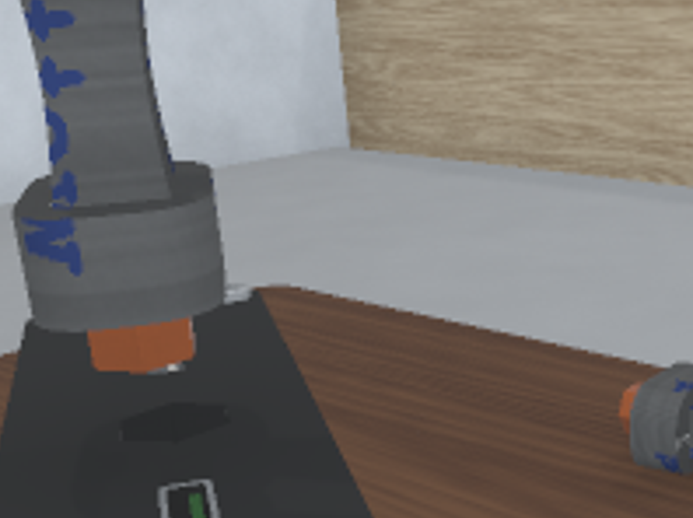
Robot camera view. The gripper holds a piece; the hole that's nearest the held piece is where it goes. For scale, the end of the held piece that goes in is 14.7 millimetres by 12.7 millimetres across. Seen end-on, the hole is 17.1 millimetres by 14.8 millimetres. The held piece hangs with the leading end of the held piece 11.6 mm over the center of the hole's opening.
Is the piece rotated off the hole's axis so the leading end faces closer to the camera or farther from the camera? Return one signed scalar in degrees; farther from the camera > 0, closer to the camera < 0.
2
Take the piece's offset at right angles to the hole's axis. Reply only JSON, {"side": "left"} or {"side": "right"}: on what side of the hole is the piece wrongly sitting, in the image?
{"side": "left"}
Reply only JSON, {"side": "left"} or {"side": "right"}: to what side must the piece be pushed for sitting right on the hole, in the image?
{"side": "right"}
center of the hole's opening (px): (174, 421)
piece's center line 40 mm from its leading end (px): (95, 53)
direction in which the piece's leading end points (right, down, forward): [0.04, 0.94, 0.34]
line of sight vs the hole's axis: 71°
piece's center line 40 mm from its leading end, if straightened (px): (96, 52)
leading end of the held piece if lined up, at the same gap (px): (162, 344)
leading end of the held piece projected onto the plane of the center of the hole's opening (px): (159, 435)
